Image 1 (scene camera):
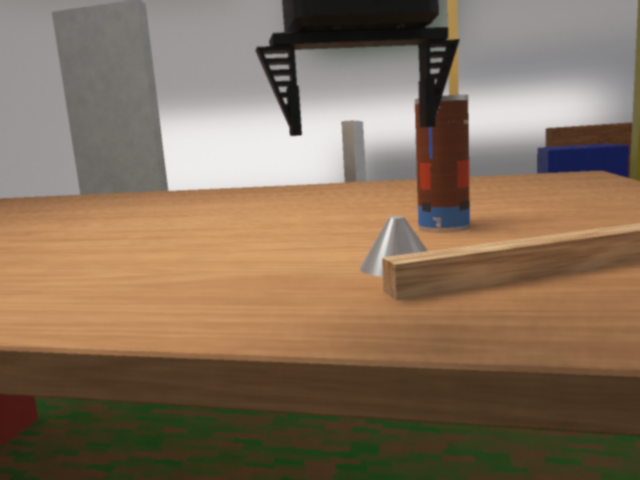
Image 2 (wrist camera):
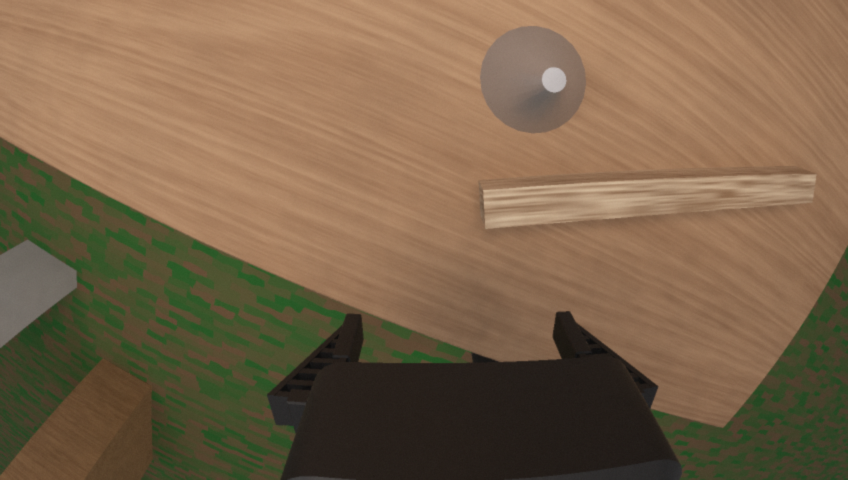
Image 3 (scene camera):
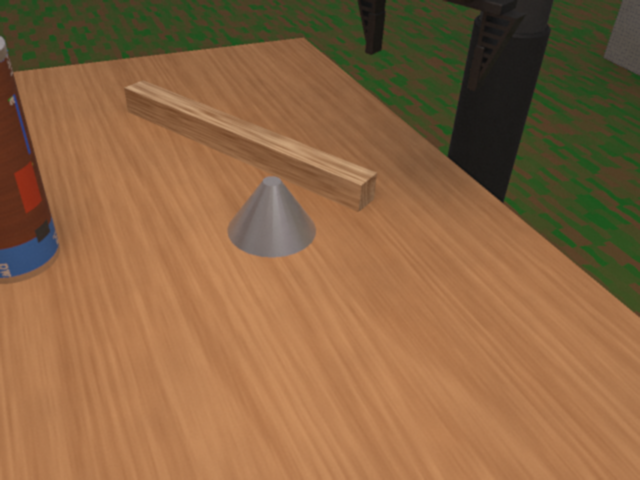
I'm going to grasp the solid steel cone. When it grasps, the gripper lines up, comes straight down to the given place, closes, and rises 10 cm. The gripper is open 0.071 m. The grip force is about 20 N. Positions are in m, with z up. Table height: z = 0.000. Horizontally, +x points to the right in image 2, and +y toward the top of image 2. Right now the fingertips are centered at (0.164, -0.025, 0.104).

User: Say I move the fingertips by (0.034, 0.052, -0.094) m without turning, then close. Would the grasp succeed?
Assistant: No
